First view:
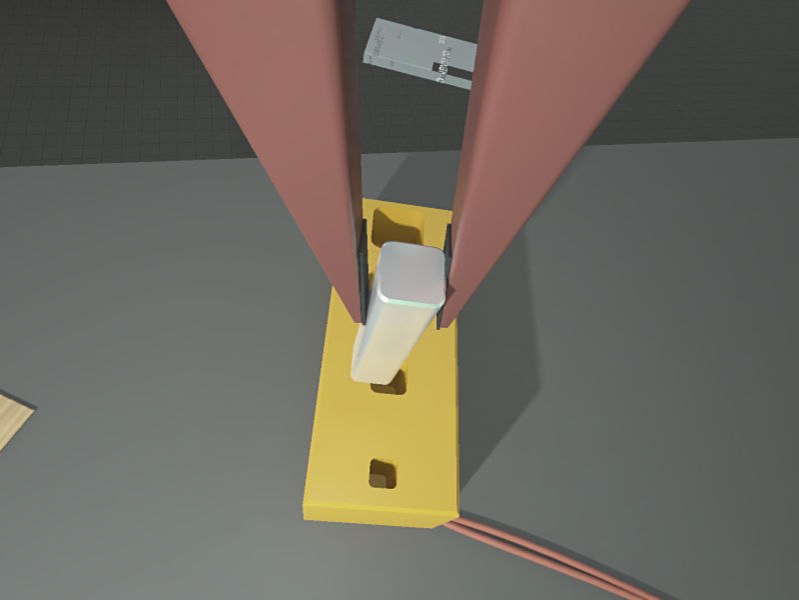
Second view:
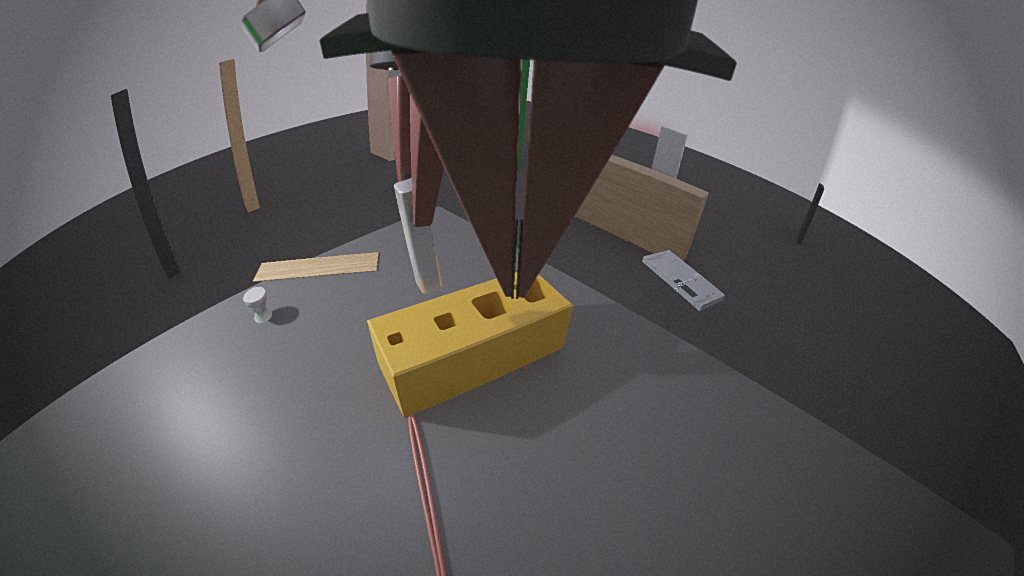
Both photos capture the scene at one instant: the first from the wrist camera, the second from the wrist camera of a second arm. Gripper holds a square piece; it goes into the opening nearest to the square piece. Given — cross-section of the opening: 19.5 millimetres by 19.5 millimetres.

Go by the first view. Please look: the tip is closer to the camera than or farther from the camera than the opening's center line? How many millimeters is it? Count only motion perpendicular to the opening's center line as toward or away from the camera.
closer, 11 mm

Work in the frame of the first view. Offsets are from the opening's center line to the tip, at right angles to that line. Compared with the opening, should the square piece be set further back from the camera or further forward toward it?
Further back

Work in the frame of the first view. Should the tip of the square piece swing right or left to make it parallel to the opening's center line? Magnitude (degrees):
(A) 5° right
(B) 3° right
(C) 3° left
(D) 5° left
B

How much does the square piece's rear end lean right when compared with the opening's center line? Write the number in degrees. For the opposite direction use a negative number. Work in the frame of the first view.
3

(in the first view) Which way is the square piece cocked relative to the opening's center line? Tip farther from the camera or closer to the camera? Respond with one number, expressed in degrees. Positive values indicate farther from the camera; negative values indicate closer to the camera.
7

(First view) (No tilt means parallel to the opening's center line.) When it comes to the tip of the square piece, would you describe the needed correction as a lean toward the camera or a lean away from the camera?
Toward

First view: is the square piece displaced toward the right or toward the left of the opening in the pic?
toward the left

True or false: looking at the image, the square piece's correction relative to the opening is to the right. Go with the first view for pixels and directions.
True
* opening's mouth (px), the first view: [389, 376]
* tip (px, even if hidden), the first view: [372, 362]
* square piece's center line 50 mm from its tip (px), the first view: [388, 327]
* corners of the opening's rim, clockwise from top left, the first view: [372, 357], [408, 361], [406, 395], [369, 392]
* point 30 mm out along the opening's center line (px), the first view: [398, 354]
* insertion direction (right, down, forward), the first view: [-0.16, 0.49, 0.86]
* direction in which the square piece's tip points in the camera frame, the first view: [-0.17, 0.37, 0.91]
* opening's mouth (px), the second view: [446, 321]
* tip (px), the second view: [429, 284]
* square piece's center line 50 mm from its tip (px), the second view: [419, 237]
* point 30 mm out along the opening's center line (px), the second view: [444, 295]
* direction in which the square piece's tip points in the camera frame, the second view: [0.02, 0.75, 0.66]
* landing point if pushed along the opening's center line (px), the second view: [432, 315]
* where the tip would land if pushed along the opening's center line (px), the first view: [364, 389]

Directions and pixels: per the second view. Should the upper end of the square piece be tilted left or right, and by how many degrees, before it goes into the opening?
Right, 6 degrees

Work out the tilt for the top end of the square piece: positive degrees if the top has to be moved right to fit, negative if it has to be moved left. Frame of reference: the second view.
+6°
